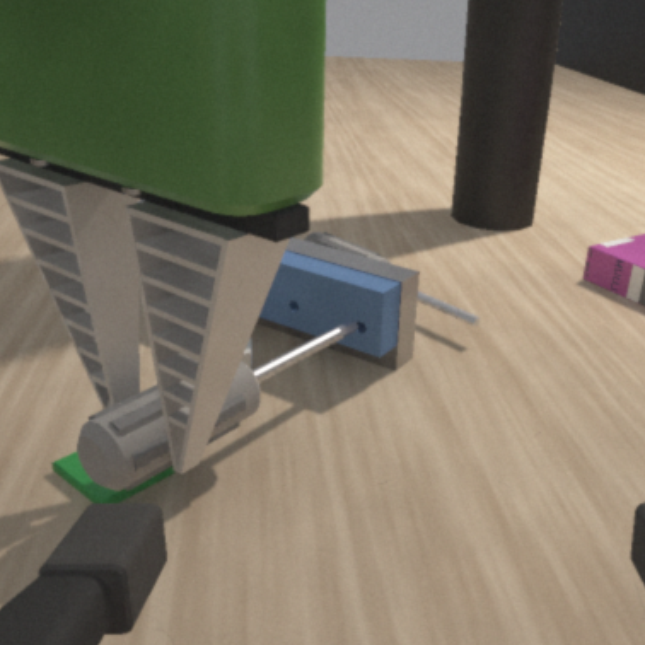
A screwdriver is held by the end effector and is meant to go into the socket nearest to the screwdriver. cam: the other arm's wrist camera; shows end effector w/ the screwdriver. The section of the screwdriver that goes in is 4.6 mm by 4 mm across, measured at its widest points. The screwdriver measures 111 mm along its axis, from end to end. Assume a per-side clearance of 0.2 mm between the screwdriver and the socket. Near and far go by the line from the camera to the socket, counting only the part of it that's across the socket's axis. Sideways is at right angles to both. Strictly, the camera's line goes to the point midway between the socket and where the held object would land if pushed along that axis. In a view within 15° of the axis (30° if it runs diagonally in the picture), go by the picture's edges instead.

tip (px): (353, 325)
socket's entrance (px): (360, 327)
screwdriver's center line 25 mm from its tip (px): (309, 348)
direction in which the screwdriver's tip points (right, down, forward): [0.58, -0.33, 0.75]
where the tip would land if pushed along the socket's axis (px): (359, 321)
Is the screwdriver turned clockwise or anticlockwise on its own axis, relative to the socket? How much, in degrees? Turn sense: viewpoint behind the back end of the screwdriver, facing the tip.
Can't tell exactly from this view: probably between 32.0° clockwise and 11.0° anticlockwise. A closer look or another angle would help.
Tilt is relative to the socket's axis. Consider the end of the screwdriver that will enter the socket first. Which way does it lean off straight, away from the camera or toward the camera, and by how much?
Toward the camera, 3.0°
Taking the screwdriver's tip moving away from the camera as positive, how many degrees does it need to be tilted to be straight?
3.0°
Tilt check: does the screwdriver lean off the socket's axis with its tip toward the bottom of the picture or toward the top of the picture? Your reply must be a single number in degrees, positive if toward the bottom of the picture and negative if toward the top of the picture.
+3.0
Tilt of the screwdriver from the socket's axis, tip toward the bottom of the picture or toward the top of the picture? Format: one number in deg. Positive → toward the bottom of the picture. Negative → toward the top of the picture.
+3.0
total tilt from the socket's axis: 4.2°
